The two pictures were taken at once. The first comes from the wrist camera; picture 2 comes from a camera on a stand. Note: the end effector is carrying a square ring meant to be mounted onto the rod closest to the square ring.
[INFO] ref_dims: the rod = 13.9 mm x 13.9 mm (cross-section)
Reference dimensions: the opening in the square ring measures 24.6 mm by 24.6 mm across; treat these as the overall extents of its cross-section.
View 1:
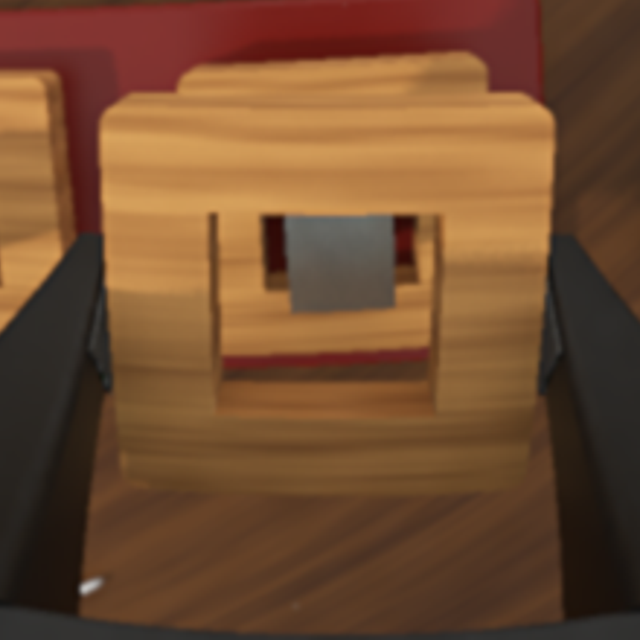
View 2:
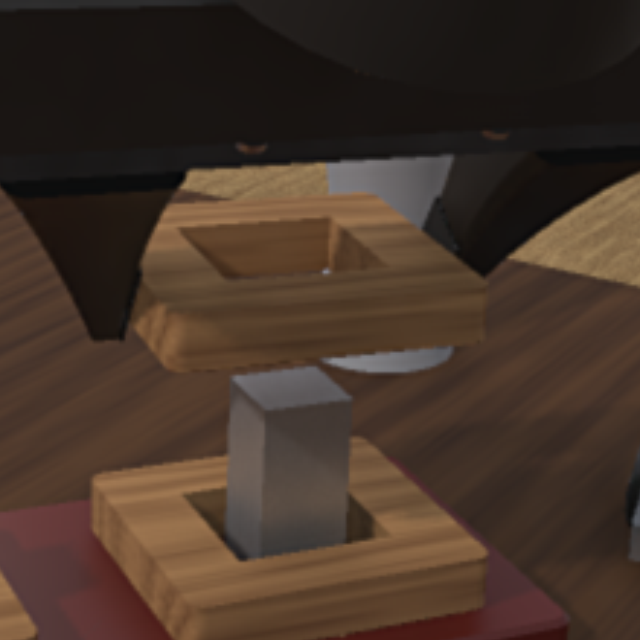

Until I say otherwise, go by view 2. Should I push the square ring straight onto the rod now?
No. Twist the square ring 3 deg counterclockwise, as seen from its tail end. Then guide it straight on.
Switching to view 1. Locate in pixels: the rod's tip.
(341, 263)
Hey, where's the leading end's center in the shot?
(326, 291)
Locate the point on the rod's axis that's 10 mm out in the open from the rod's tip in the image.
(342, 292)
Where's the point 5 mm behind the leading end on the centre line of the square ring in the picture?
(325, 308)
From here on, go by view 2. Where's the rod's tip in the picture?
(291, 387)
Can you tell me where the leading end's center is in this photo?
(279, 302)
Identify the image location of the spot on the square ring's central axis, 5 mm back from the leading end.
(280, 270)
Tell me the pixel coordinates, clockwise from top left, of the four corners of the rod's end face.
(230, 376), (315, 365), (352, 398), (265, 410)
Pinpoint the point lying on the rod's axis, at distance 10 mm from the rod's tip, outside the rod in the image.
(293, 325)
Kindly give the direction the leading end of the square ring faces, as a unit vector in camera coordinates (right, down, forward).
[-0.07, 0.95, 0.30]
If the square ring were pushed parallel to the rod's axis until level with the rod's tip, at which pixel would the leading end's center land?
(275, 385)
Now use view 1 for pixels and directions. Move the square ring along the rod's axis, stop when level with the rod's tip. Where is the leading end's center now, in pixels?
(326, 253)
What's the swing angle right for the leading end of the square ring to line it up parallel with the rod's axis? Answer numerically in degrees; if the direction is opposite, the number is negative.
0
